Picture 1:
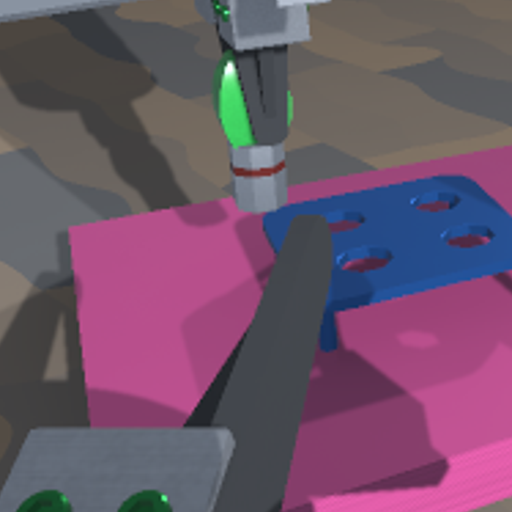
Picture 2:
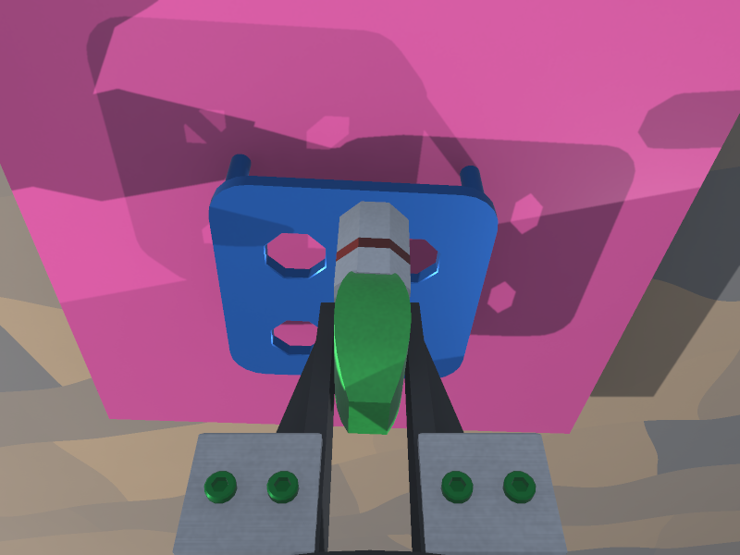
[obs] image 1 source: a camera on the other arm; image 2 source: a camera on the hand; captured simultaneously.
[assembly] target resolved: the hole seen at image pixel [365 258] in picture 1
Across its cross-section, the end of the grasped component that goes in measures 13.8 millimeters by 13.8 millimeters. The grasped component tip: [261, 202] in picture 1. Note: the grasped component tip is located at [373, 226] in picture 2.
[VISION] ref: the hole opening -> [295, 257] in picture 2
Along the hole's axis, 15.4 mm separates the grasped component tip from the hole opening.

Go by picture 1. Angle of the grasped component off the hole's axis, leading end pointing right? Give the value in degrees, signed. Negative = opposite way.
-3
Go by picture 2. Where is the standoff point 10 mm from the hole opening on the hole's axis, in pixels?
[291, 285]
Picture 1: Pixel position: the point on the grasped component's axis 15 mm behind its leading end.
[256, 153]
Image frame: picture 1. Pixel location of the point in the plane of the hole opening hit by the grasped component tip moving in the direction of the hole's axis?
[268, 251]
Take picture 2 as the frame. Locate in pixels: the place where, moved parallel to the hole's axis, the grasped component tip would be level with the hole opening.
[373, 182]
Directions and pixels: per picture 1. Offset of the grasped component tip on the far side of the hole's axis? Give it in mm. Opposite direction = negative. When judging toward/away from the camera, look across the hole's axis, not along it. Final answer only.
13.2
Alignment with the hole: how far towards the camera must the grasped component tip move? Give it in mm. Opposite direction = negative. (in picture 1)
13.2
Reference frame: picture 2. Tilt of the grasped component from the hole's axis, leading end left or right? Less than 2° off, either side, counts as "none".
none
